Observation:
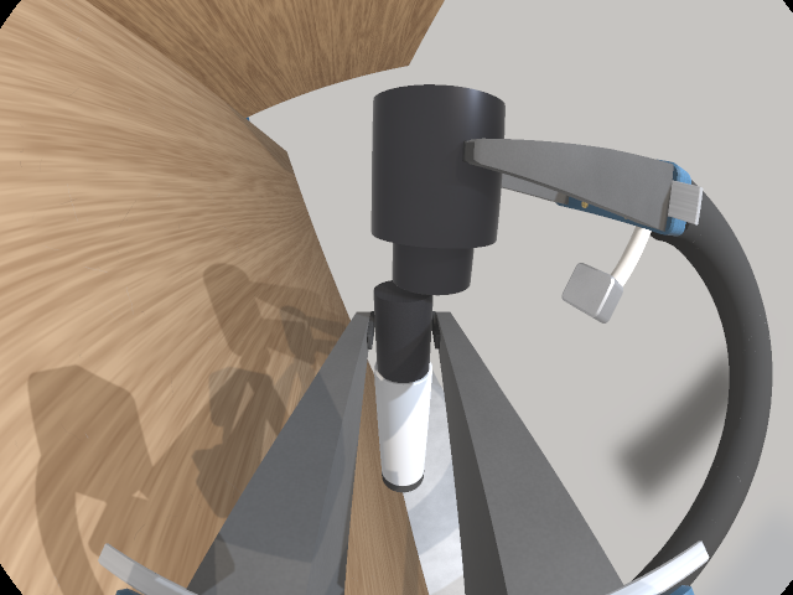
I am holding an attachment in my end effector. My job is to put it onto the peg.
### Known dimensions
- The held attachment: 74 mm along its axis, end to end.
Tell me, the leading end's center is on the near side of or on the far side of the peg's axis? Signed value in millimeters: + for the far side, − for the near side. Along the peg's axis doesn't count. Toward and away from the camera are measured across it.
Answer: 4.4
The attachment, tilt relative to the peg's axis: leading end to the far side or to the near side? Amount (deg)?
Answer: 1 degree to the near side
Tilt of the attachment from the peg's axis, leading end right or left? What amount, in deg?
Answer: 1 degree left
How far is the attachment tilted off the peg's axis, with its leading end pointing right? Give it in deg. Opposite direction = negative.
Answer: -1
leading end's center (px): x=431, y=280
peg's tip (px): x=403, y=289
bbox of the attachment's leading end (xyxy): [392, 268, 469, 295]
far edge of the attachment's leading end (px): x=430, y=268
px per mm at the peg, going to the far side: 0.9
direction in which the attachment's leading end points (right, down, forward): [-0.02, 0.92, 0.40]
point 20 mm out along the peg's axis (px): x=403, y=243
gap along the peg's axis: 2.9 mm
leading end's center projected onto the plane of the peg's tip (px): x=431, y=286
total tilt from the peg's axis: 2 degrees
